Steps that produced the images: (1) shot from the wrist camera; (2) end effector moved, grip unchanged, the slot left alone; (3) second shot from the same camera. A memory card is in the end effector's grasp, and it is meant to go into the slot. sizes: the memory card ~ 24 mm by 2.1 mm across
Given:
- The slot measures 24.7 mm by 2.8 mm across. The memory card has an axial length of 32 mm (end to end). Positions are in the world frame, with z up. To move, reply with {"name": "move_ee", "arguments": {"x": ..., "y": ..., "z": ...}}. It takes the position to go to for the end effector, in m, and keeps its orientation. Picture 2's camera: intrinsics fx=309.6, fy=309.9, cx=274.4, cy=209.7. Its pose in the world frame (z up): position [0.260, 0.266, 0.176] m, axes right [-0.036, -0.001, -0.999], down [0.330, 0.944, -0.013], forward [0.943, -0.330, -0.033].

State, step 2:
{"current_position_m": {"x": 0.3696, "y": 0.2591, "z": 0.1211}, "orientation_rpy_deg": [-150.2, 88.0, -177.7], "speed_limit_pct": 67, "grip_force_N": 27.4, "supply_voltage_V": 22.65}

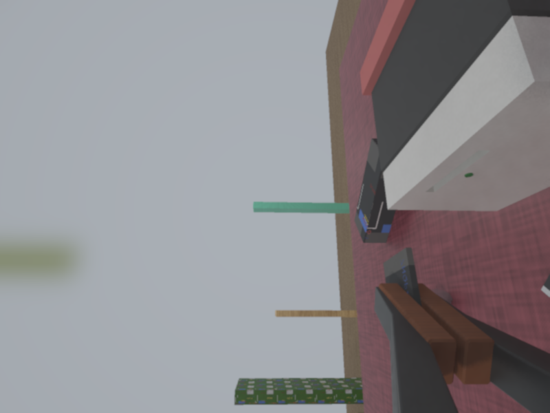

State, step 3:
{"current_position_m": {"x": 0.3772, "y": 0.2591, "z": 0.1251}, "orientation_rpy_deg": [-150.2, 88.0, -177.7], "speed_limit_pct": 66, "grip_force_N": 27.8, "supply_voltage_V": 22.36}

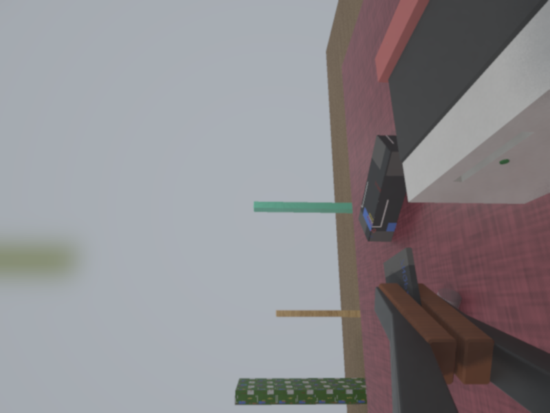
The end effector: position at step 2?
{"x": 0.3696, "y": 0.2591, "z": 0.1211}

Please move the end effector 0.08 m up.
{"name": "move_ee", "arguments": {"x": 0.3772, "y": 0.2591, "z": 0.2051}}
